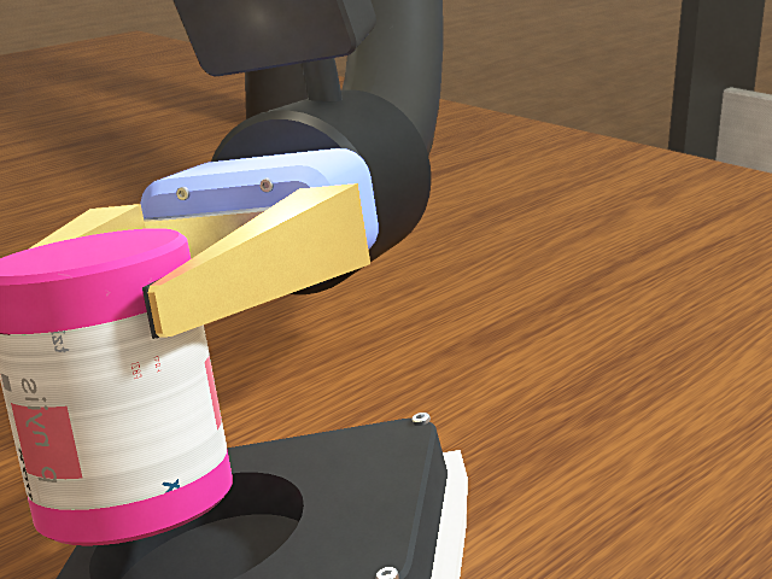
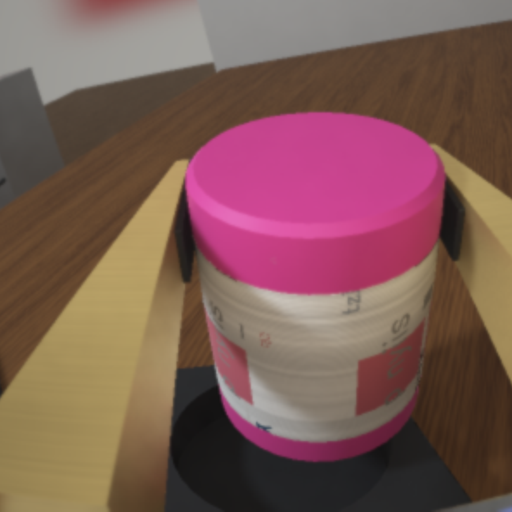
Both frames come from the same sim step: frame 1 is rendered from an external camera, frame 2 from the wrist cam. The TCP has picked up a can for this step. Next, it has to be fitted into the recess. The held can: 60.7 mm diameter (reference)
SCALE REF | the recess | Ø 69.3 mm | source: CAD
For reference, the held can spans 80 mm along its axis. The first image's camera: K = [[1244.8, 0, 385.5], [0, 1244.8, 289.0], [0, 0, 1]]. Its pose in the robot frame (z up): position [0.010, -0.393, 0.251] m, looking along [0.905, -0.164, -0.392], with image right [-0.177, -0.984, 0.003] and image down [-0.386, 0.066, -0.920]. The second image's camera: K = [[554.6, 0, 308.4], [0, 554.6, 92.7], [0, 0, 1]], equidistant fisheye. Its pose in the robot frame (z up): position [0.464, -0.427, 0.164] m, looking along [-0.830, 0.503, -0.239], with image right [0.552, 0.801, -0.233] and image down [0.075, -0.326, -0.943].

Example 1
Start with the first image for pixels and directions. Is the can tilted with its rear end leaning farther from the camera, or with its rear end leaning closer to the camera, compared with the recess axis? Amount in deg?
6° farther
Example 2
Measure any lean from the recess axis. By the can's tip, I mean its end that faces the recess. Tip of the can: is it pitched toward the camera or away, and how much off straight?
Toward, 6°
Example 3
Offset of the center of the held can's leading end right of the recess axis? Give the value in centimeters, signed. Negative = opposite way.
-1.43
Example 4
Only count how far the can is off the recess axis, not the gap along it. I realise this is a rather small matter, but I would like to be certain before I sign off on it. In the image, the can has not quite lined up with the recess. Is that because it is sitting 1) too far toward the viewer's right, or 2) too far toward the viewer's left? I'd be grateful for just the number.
2
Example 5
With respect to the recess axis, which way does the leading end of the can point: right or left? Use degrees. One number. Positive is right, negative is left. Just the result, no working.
-8
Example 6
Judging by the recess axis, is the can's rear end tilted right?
yes
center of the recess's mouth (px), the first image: [196, 532]
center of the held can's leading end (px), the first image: [135, 504]
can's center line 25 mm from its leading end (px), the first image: [119, 427]
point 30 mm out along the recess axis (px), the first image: [166, 449]
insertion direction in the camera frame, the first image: [0.25, 0.90, 0.35]
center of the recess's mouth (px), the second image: [280, 437]
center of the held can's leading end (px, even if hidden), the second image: [319, 385]
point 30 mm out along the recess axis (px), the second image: [279, 366]
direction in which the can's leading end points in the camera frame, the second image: [0.02, 0.94, 0.33]
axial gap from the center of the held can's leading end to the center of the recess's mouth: 1.58 cm
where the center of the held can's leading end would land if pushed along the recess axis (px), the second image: [318, 420]
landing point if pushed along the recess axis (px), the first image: [151, 547]
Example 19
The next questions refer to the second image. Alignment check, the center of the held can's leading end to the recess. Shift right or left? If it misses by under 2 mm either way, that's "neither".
left
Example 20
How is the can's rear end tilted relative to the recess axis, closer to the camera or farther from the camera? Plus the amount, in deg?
10° closer
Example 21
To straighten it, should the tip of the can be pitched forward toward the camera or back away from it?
The tip should be pitched forward toward the camera.
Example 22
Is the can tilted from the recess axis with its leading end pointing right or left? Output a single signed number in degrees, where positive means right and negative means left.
2
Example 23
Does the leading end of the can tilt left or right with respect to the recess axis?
right
